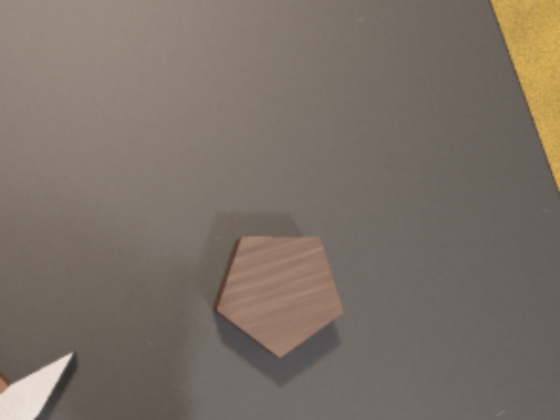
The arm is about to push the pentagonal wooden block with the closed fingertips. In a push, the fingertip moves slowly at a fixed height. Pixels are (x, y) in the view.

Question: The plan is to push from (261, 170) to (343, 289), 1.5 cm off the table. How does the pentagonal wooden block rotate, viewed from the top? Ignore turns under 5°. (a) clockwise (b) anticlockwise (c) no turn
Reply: a
